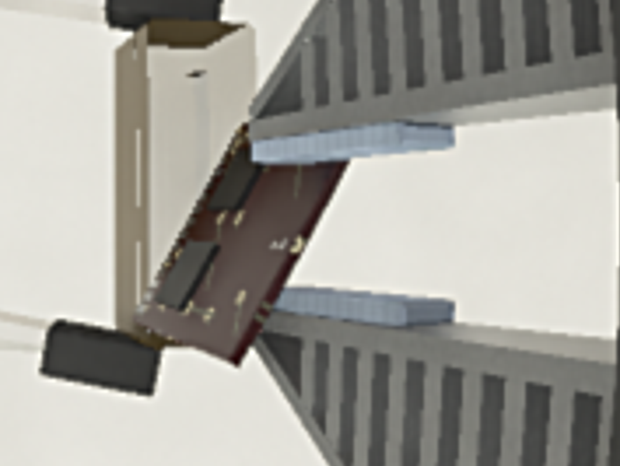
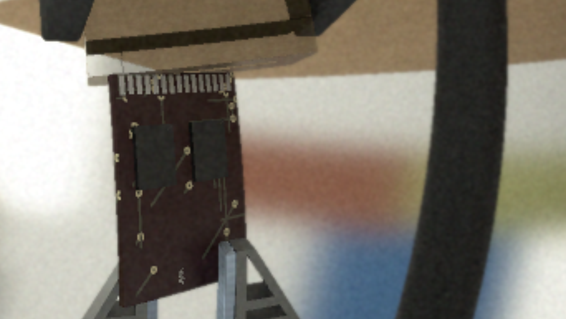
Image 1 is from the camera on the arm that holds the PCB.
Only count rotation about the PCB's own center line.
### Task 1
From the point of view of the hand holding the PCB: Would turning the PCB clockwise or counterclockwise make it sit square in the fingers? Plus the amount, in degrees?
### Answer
counterclockwise, 30°
